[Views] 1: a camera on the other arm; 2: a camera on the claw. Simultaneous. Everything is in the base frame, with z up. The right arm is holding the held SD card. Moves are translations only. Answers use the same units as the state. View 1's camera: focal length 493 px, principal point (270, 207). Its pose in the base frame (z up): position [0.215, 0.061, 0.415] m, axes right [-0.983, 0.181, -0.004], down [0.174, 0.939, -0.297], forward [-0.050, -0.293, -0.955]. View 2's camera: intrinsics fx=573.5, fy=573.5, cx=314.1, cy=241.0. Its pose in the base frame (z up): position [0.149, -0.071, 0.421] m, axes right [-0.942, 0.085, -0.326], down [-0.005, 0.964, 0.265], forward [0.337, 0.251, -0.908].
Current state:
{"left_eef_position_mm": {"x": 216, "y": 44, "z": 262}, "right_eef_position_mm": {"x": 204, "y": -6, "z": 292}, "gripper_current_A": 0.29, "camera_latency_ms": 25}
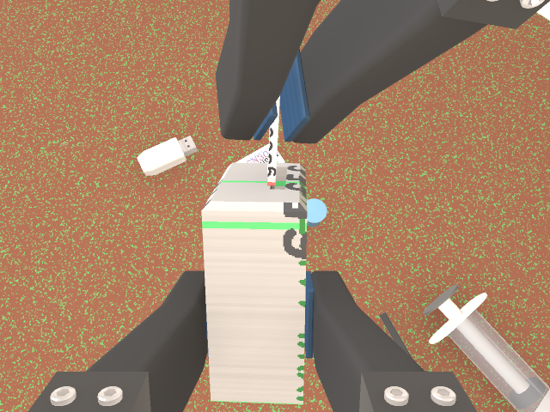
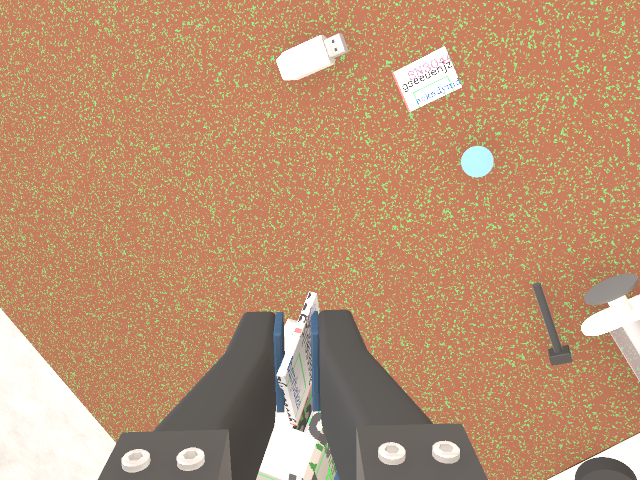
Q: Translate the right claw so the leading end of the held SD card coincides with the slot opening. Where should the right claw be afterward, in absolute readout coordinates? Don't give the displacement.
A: {"x": 202, "y": -5, "z": 291}
